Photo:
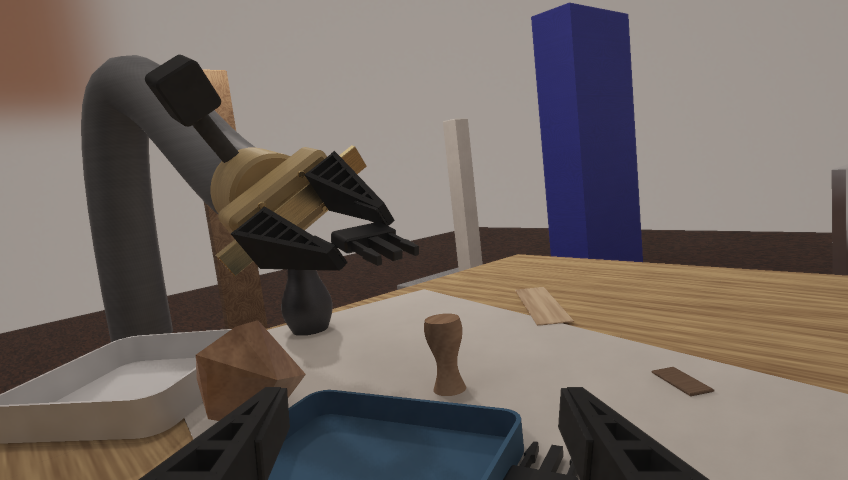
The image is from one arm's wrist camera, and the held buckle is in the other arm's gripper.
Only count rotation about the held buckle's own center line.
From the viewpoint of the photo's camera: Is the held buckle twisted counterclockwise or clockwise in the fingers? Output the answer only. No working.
Clockwise

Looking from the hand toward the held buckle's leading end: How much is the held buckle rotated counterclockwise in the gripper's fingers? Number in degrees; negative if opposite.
30

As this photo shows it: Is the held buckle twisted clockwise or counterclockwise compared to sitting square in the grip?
Clockwise
